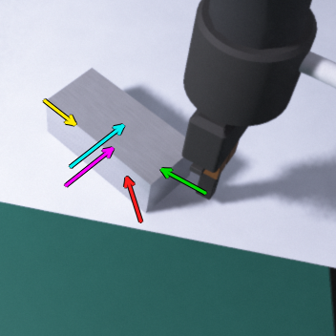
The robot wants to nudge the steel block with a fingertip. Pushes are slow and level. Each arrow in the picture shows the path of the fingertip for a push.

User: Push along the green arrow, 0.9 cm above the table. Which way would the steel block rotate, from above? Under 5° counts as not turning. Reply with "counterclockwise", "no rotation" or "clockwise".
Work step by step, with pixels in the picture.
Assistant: The push goes from (205, 192) to (162, 169).
In the picture, it goes mostly left.
The center of mass is at (117, 138). Projected to the push's height, it's at (117, 146).
The push's line passes through the center of mass.
Pushing left, through the center of mass, slides it with almost no turn.
Answer: no rotation
